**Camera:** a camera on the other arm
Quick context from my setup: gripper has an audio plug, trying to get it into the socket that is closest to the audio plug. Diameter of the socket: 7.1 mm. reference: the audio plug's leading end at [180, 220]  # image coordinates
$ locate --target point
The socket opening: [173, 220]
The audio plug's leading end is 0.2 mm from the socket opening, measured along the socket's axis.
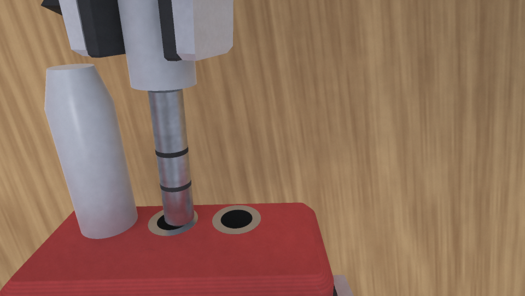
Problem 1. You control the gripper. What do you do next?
Shift the audio plug 1.4 mm left and 0.9 mm to the far side. Then push it straight in.
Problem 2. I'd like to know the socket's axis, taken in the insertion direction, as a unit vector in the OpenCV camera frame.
[0.02, 0.92, 0.39]
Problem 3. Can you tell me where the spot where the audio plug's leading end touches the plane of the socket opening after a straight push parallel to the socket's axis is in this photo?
[180, 221]
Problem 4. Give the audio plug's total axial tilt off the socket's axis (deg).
2°
